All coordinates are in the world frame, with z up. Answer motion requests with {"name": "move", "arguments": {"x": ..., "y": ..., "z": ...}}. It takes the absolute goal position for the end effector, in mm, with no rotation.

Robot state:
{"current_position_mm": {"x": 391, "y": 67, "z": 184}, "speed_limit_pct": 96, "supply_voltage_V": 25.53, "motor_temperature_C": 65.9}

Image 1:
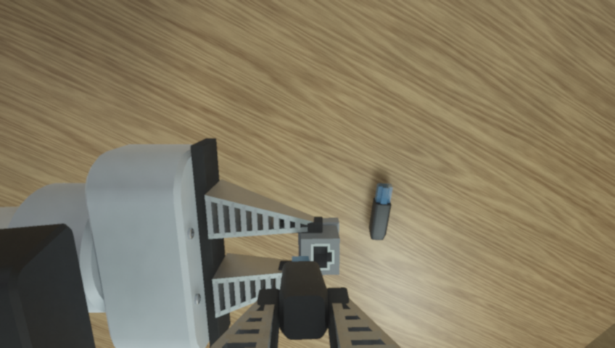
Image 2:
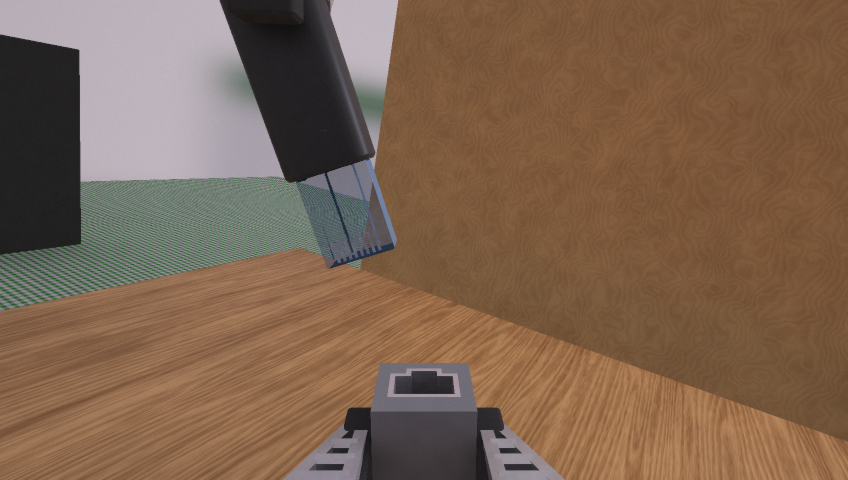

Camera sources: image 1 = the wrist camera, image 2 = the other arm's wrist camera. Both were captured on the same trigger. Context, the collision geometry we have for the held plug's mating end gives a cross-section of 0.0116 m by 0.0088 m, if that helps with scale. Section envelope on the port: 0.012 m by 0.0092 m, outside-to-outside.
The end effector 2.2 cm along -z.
{"name": "move", "arguments": {"x": 391, "y": 67, "z": 162}}
